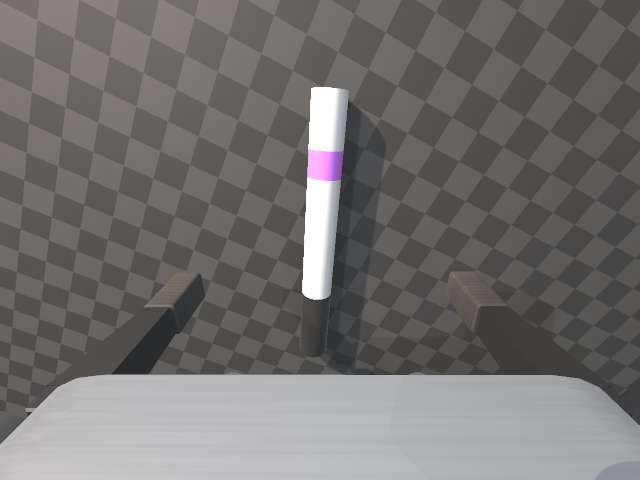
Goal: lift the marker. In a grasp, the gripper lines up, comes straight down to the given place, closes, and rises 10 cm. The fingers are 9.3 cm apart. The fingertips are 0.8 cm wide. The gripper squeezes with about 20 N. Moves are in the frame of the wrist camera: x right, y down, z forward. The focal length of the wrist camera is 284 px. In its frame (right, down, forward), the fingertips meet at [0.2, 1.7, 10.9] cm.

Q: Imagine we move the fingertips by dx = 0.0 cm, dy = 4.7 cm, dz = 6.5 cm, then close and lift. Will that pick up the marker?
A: Yes
